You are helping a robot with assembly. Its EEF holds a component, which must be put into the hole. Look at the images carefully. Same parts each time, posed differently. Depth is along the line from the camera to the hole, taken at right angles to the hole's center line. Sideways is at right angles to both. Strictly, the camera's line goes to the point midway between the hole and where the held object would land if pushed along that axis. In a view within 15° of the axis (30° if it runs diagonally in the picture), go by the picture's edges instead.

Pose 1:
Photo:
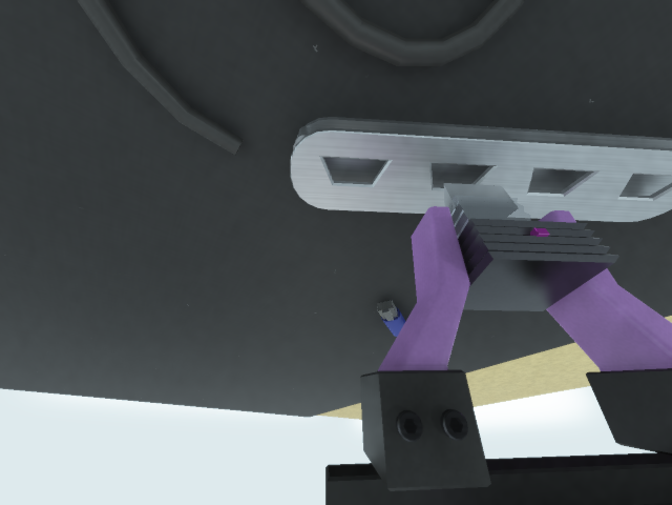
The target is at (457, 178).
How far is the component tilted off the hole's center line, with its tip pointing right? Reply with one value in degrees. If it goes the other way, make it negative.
1
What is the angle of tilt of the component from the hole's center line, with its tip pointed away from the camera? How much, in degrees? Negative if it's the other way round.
-1
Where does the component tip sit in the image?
(466, 193)

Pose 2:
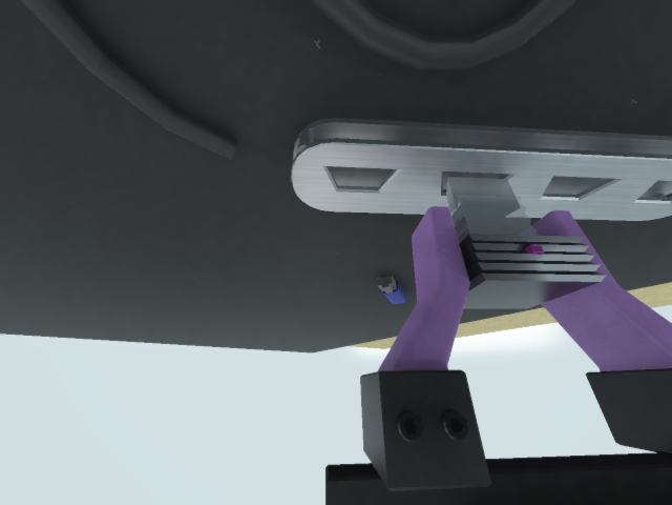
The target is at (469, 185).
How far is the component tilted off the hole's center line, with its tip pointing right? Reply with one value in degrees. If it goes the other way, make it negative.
0
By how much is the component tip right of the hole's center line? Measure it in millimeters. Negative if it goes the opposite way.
0.0
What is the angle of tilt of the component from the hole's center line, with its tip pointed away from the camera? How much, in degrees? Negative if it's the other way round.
0
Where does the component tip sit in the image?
(470, 186)

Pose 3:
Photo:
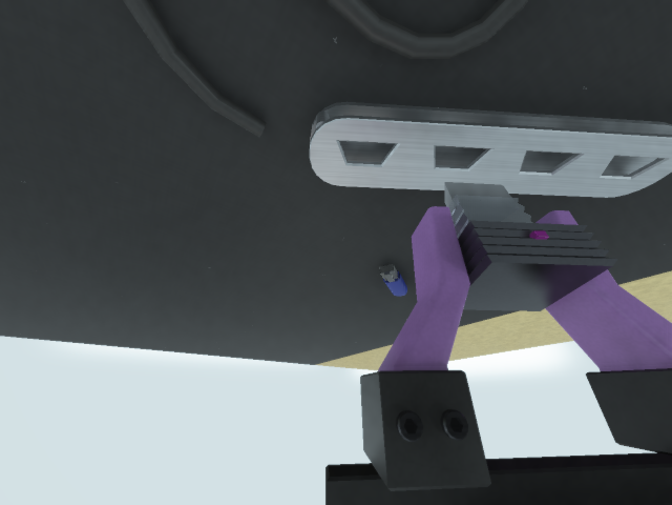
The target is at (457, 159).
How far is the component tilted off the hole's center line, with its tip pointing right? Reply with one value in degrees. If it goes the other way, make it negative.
-3
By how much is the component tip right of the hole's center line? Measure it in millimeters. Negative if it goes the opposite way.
-1.5
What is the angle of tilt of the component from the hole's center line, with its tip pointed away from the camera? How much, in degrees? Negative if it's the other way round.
5
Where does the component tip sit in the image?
(467, 192)

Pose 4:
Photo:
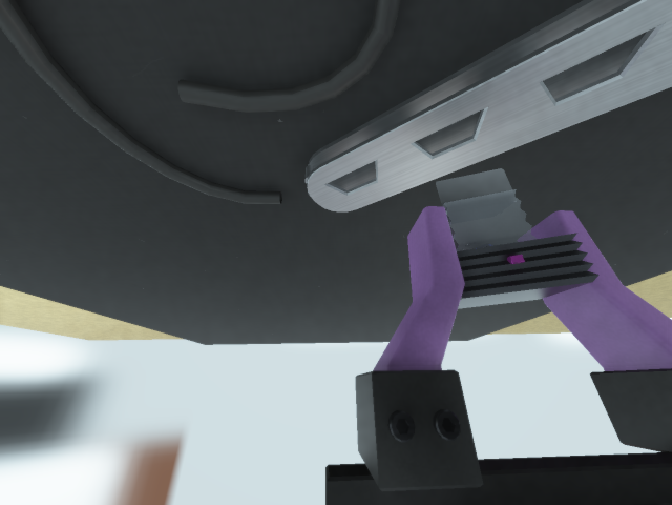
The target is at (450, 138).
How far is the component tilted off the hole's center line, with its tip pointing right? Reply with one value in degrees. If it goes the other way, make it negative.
0
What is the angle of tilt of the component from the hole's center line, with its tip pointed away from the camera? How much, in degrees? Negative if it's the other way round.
-8
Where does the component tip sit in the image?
(464, 182)

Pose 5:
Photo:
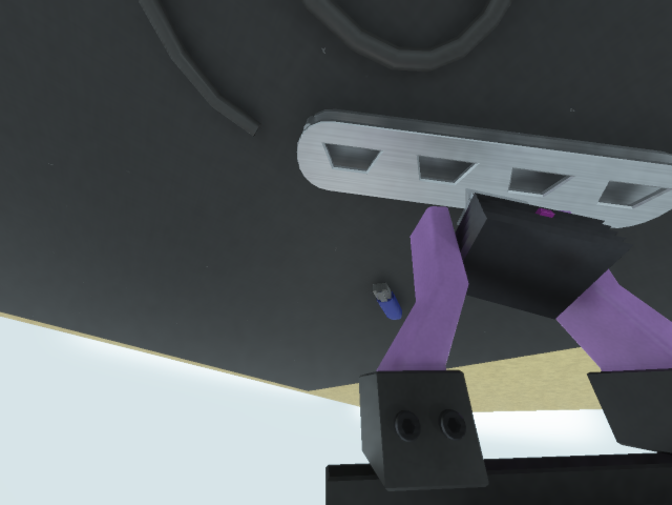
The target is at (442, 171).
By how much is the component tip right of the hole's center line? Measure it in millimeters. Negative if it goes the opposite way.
12.0
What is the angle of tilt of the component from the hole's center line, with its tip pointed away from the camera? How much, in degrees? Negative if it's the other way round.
17
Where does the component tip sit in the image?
(489, 204)

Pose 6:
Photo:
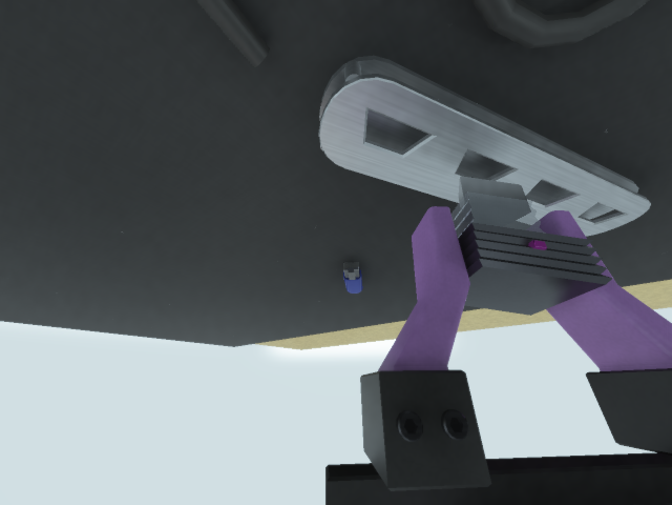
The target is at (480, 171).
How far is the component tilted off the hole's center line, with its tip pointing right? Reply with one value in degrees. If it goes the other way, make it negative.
4
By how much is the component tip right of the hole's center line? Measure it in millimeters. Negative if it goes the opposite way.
-1.5
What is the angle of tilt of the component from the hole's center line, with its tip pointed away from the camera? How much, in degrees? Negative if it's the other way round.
8
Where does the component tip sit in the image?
(483, 189)

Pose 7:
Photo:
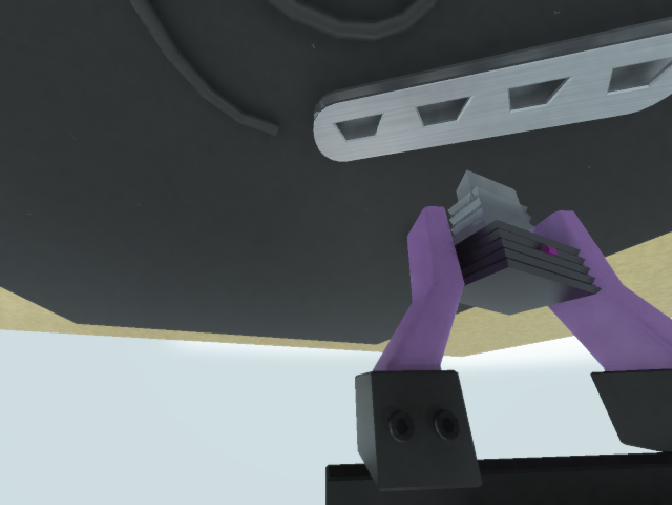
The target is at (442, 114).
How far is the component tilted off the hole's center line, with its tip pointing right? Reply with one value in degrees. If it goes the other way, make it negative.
5
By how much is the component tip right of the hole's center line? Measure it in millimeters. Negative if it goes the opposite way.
2.9
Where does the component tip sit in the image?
(480, 187)

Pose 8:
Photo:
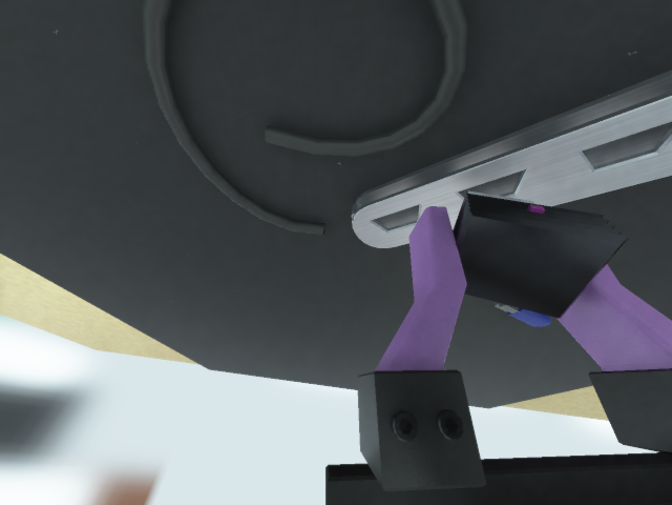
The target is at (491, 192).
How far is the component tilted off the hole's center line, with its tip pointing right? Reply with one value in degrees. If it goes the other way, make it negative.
0
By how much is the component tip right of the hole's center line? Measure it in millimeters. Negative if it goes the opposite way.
-1.0
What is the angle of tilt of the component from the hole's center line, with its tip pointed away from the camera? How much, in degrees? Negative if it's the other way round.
22
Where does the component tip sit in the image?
(494, 206)
